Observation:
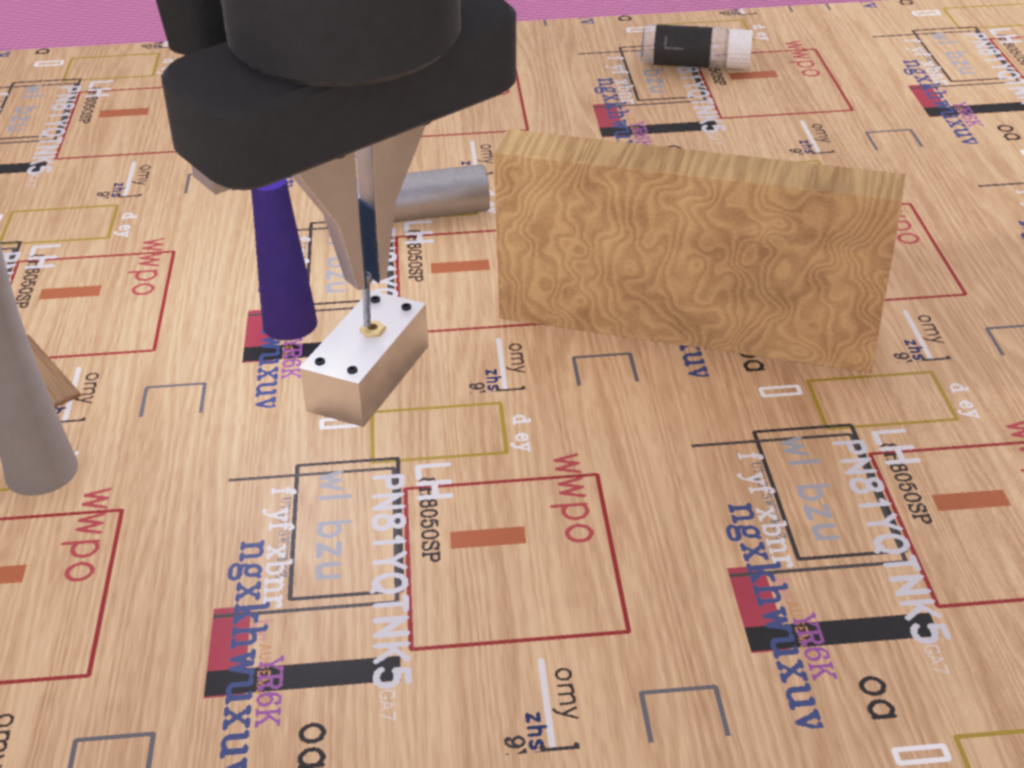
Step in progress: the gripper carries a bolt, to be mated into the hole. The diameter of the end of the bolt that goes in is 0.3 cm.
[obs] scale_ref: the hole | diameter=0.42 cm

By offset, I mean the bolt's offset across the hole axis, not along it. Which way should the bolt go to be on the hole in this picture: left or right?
right
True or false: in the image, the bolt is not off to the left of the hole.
False
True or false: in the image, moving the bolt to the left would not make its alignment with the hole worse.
False
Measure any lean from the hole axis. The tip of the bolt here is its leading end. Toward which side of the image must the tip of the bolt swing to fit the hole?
Right
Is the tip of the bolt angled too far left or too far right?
Too far left
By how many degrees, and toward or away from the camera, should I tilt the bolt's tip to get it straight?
10 degrees, toward the camera.
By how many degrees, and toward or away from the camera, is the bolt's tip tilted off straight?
10 degrees, away from the camera.
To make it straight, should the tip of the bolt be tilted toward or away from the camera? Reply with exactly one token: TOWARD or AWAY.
TOWARD
